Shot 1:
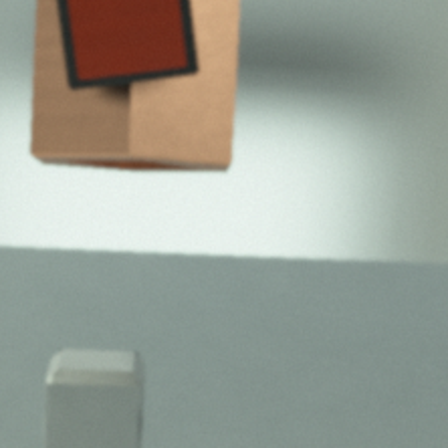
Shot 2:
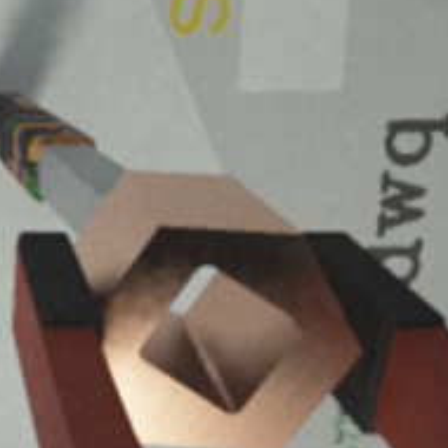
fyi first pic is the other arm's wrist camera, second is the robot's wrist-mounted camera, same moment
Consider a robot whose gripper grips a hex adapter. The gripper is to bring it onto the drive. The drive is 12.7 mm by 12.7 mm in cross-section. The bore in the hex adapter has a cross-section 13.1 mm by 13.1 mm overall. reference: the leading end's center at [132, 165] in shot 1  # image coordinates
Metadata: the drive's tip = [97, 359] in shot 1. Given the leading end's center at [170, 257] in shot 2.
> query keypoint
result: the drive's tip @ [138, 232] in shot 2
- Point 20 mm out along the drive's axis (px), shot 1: [102, 209]
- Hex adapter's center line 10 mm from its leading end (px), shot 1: [136, 89]
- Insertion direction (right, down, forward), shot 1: [-0.05, 0.98, 0.17]
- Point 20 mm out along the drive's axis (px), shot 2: [180, 268]
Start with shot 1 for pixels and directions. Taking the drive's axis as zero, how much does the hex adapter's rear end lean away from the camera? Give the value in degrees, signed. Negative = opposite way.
+11
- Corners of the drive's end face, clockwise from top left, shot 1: [59, 348], [137, 351], [136, 372], [53, 369]
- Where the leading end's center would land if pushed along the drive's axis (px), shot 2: [117, 213]
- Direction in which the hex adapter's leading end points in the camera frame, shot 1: [-0.04, 1.00, -0.02]
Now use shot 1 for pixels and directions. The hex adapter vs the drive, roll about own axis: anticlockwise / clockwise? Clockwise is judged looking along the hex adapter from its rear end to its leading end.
Clockwise
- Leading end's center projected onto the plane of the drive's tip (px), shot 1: [125, 353]
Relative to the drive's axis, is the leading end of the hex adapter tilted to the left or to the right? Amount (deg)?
0°
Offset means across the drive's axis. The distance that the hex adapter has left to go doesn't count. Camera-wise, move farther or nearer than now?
Nearer
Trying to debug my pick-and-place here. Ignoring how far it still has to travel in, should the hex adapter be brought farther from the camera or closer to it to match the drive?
Closer
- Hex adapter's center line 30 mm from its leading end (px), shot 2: [218, 340]
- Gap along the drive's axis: 25.4 mm
